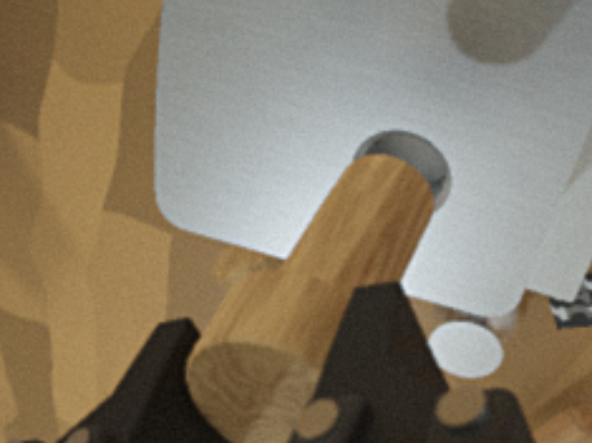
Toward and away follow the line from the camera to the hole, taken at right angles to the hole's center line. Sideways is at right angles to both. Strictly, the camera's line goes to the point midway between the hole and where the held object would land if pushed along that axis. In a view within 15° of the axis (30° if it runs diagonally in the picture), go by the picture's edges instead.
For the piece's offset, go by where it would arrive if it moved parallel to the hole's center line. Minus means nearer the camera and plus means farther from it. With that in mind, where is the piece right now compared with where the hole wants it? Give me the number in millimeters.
-11.2 mm

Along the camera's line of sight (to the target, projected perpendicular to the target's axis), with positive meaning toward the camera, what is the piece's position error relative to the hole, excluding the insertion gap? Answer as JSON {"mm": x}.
{"mm": 11.2}

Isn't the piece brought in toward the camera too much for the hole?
Yes

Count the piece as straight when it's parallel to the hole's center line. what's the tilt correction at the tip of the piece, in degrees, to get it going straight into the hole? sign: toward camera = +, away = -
-4°

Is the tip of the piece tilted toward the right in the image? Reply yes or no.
yes
